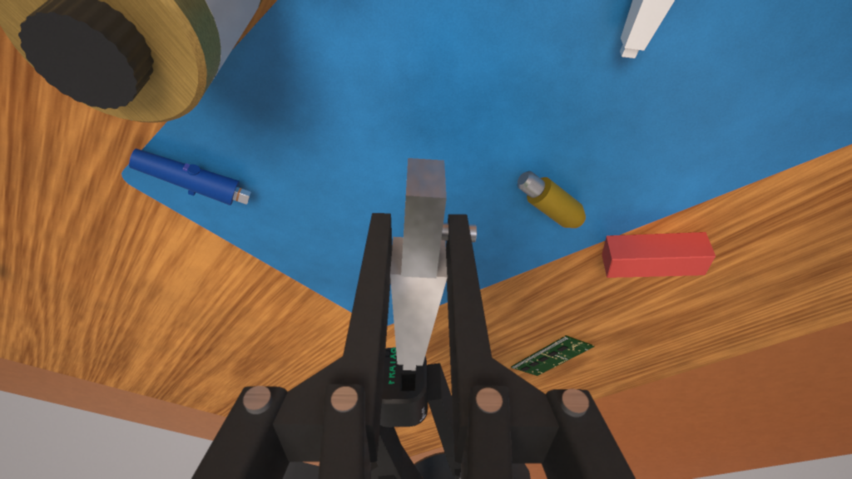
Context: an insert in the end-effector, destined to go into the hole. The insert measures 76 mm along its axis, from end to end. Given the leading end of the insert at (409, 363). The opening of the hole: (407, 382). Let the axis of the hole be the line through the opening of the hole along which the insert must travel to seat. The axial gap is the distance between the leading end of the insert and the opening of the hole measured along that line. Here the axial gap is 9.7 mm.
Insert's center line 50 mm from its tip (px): (419, 255)
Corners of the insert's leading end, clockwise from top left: (403, 355), (415, 356), (415, 370), (402, 370)
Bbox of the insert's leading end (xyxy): [402, 355, 415, 370]
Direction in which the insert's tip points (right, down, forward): [-0.08, 0.76, 0.64]
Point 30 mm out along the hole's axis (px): (403, 325)
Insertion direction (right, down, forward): [0.03, 0.79, 0.62]
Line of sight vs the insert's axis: 35 degrees
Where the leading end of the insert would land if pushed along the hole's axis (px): (410, 379)
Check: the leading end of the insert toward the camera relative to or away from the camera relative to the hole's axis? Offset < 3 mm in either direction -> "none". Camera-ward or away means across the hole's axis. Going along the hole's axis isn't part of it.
none
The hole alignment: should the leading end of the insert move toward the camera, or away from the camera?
Toward
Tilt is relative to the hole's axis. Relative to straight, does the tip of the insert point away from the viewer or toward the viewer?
away
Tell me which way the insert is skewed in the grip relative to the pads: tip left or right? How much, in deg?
Left, 3 degrees
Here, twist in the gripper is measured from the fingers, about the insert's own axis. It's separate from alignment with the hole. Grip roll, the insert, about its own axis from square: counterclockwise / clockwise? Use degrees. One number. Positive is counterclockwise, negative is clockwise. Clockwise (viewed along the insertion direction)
0
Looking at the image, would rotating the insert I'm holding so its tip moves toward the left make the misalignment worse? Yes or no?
Yes
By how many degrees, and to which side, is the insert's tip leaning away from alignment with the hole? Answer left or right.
6 degrees, left
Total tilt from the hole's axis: 6 degrees
